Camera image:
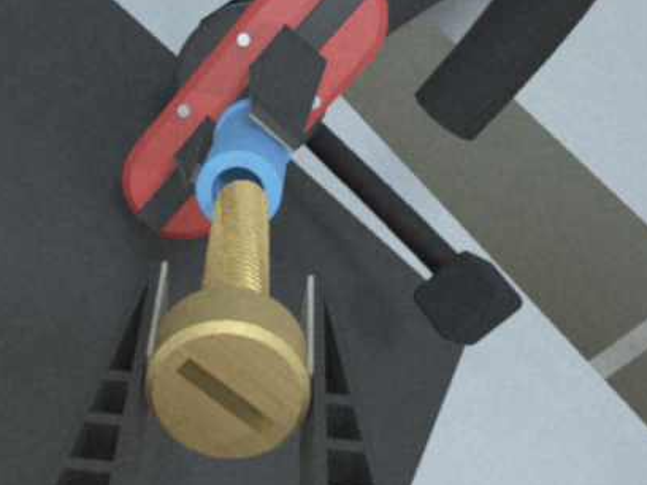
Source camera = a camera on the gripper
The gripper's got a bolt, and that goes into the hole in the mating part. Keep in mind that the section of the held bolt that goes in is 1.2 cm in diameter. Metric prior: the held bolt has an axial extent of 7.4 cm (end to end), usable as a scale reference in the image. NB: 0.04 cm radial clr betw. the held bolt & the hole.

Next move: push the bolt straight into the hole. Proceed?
Not yet. Tilt the bolt's tail end 4° to the left, pivoting on its leading end. Shift the bolt 1.6 mm to the left and 1.6 mm away from the viewer. Then slide it straight in.
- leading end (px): [241, 204]
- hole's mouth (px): [237, 192]
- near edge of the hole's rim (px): [245, 167]
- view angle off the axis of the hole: 20°
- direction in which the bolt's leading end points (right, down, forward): [0.11, -0.41, 0.91]
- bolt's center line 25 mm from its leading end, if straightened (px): [229, 249]
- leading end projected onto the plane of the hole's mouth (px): [246, 188]
